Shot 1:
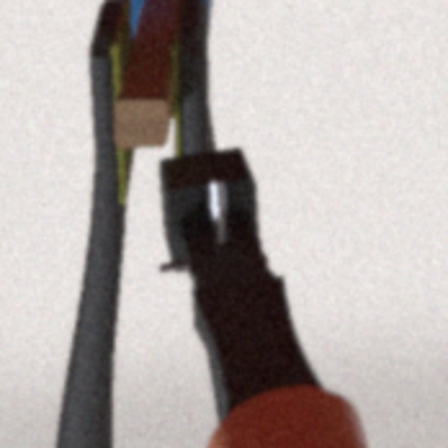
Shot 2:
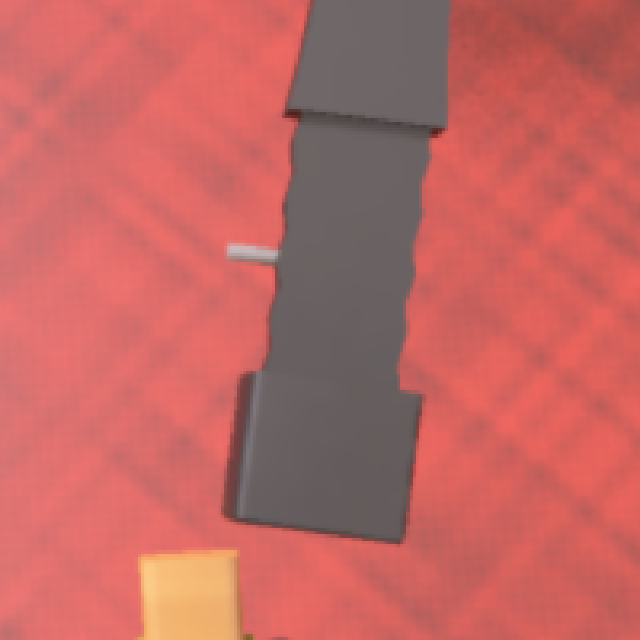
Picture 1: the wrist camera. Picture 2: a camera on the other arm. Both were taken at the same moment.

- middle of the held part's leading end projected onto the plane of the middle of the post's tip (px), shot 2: (310, 558)
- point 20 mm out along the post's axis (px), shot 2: (169, 257)
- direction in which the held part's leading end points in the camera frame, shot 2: [-0.14, 0.99, -0.02]
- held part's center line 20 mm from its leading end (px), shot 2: (350, 217)
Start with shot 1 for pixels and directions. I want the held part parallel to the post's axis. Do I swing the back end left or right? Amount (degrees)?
left, 11°
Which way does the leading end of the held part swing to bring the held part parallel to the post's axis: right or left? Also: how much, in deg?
right, 11°
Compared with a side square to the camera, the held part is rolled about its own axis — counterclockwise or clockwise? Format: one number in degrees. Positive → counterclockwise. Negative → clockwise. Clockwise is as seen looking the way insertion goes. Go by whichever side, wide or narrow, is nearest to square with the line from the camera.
-13
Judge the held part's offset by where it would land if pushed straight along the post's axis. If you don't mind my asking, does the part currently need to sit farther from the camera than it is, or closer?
closer
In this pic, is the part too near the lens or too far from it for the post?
Too far
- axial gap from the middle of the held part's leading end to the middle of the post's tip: 1.7 mm
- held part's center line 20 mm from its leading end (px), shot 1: (229, 271)
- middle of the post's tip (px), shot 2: (188, 555)
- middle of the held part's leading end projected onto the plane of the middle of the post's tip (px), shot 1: (203, 183)
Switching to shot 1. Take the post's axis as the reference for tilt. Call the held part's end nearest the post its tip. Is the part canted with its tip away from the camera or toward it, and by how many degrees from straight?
Tip away from the camera, 4°
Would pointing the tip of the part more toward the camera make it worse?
No
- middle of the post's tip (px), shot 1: (141, 124)
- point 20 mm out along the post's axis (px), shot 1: (123, 206)
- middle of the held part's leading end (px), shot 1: (203, 190)
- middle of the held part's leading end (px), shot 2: (309, 531)
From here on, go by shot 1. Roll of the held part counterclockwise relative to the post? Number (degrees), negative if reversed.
3
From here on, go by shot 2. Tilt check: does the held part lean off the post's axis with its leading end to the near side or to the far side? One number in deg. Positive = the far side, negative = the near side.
-2
